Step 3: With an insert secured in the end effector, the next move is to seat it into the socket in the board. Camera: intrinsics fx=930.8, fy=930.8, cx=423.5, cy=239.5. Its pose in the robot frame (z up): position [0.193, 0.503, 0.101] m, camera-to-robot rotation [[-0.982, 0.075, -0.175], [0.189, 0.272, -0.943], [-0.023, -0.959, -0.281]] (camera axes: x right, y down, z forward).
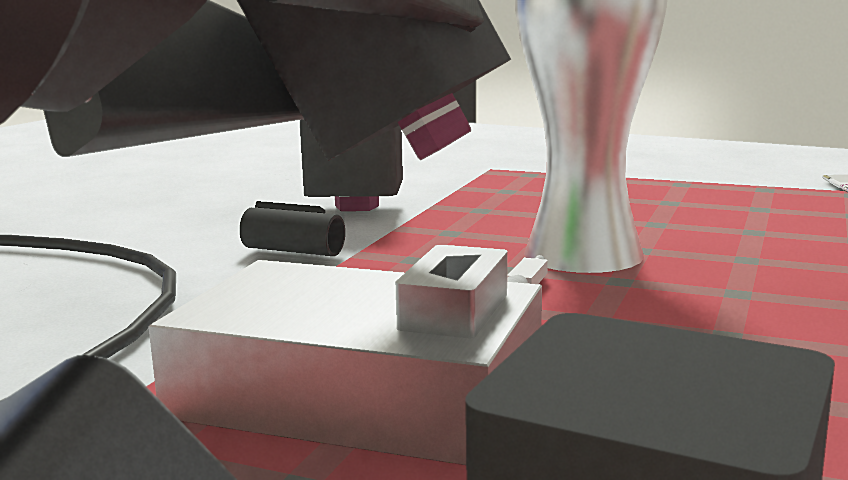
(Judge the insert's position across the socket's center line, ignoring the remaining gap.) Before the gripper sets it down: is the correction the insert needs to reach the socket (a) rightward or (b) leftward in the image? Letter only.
a
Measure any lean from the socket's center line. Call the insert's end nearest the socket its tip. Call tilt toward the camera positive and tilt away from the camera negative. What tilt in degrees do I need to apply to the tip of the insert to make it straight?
-10°
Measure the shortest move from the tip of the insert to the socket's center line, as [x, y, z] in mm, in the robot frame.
[-0.5, 6.5, 0.0]
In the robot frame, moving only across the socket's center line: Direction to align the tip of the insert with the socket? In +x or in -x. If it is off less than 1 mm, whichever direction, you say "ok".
ok
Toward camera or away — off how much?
6.2 mm away from the camera.
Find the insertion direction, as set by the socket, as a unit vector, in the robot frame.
[0.00, 0.00, -1.00]
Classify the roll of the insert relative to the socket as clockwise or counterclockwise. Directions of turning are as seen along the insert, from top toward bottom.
clockwise
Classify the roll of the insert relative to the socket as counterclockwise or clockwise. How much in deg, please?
clockwise, 6°
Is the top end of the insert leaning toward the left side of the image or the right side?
Left side
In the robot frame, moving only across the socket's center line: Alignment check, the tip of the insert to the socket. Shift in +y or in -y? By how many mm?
+y, 6.5 mm
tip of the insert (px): x=443, y=147
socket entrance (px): x=453, y=265
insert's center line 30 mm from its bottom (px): x=379, y=31
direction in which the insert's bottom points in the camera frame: [0.49, 0.87, 0.09]
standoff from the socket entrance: 26.5 mm
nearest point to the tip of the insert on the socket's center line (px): x=452, y=152
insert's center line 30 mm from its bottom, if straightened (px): x=441, y=12
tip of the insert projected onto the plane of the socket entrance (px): x=445, y=257
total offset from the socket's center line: 6.5 mm
